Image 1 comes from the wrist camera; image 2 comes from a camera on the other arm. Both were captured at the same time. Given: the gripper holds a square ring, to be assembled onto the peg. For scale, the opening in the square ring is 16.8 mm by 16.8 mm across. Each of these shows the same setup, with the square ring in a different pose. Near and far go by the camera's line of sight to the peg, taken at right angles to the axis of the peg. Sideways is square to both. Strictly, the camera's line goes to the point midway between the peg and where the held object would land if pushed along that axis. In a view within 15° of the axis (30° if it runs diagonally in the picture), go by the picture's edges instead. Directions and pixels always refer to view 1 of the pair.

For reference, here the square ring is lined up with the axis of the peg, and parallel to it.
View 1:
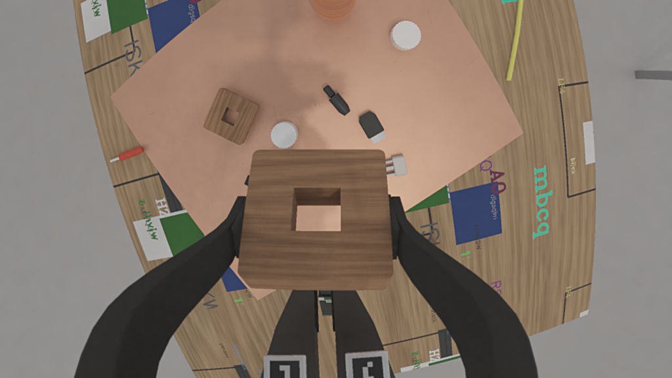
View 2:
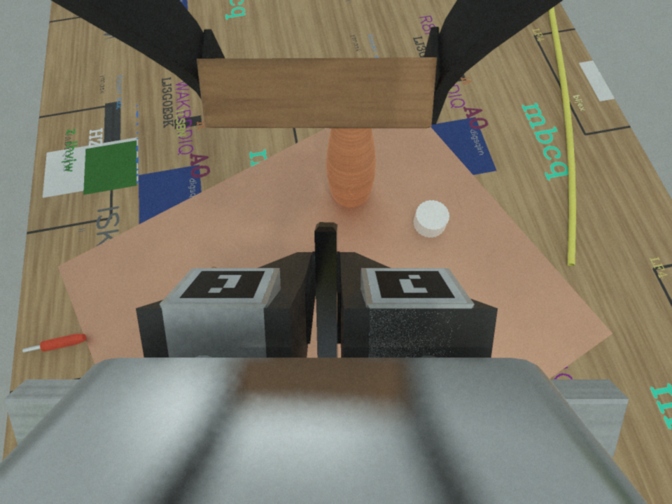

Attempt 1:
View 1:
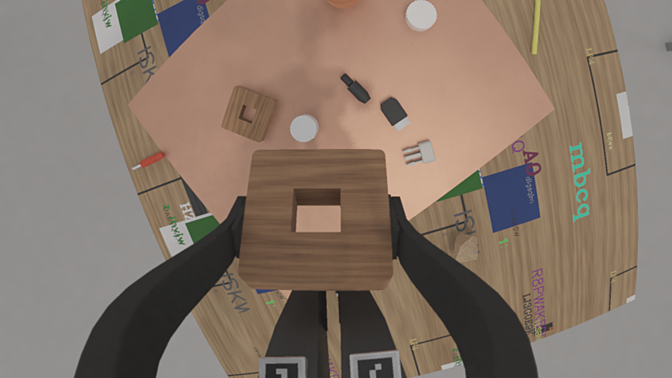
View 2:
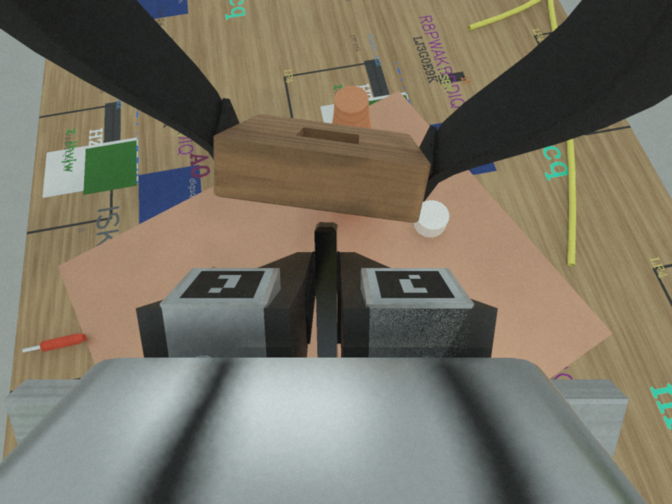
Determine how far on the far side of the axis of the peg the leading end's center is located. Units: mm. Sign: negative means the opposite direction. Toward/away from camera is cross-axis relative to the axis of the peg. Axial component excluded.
2
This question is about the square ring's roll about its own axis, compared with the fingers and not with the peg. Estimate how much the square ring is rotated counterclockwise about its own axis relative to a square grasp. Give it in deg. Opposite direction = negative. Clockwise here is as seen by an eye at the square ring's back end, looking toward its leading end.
0
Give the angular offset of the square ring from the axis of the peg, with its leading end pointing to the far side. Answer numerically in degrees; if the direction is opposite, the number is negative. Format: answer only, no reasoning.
4

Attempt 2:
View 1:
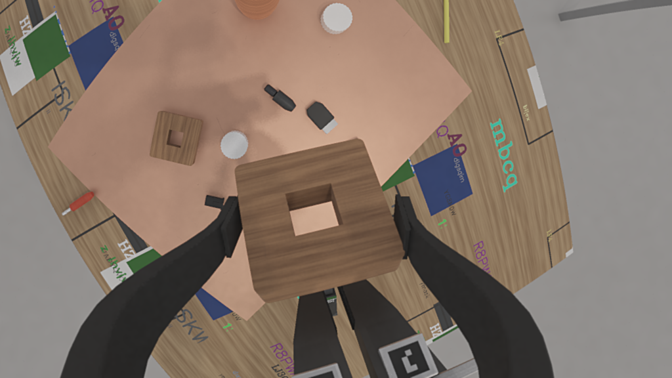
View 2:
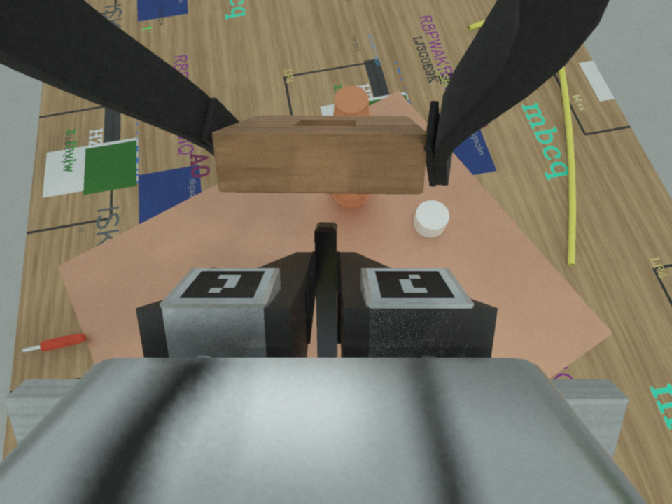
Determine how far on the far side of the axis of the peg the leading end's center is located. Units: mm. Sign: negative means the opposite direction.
4
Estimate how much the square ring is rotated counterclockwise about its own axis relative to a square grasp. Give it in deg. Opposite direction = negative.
15
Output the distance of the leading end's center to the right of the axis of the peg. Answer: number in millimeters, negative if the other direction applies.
0
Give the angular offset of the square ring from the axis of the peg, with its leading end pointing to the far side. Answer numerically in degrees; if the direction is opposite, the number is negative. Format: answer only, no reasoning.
0

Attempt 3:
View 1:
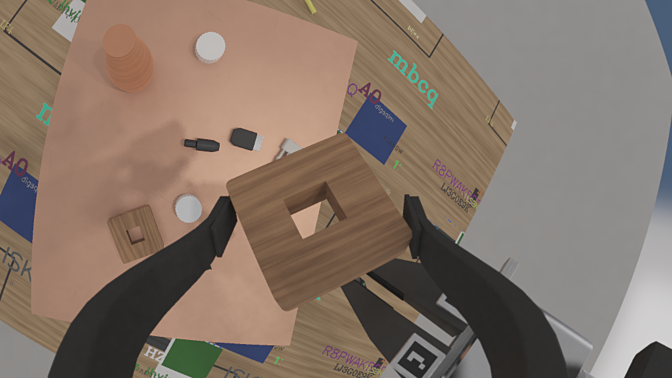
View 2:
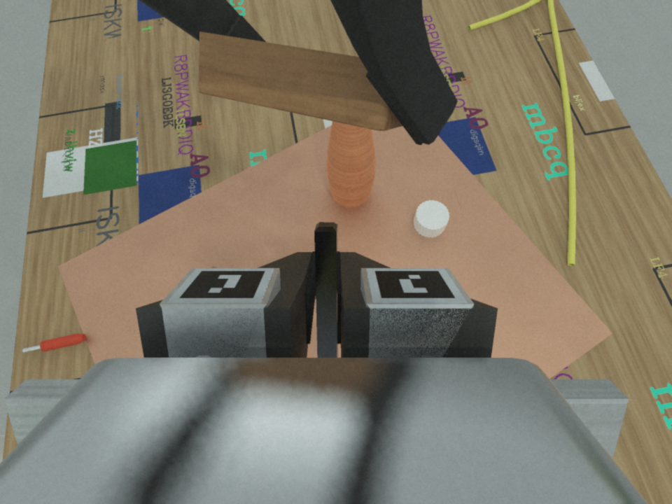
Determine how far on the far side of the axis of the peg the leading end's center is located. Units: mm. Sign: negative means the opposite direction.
7
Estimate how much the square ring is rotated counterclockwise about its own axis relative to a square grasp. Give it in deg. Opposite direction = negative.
28
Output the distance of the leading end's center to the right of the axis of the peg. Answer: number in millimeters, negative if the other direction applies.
-3
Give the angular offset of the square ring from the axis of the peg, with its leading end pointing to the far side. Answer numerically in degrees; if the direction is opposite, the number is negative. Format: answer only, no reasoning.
-2

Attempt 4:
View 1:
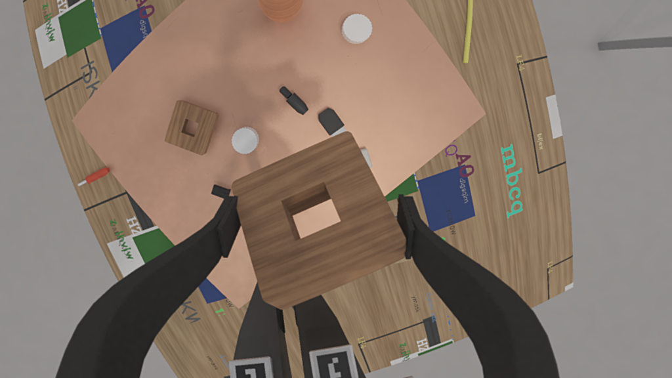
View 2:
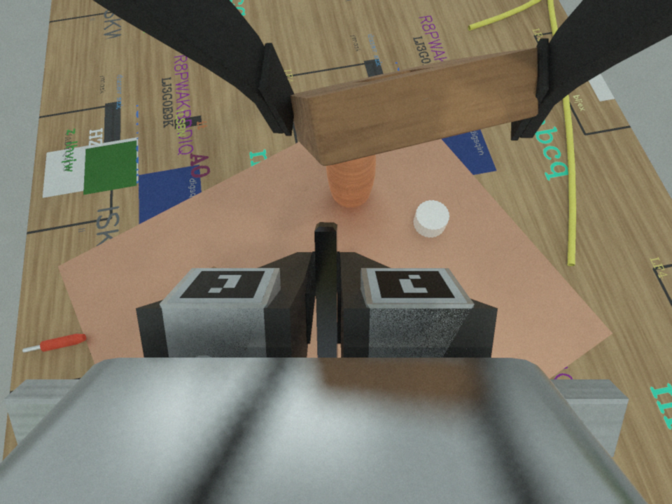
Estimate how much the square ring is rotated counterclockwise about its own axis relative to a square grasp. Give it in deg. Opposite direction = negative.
21
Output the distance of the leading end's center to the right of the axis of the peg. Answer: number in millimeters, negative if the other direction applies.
20
